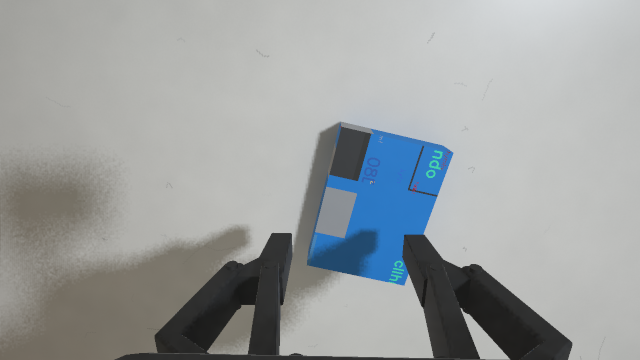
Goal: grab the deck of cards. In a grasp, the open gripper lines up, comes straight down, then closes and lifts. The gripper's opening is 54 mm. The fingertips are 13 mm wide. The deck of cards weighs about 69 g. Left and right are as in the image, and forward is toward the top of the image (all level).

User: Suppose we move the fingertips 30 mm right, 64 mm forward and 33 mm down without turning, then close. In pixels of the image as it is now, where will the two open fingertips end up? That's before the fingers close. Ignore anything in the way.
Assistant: (353, 104) and (458, 104)

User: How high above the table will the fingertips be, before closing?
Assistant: 10 mm

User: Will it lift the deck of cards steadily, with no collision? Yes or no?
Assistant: No

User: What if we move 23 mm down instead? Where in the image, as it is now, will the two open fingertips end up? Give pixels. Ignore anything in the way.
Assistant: (296, 223) and (394, 224)

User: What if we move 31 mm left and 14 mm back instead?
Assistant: (231, 269) and (337, 270)
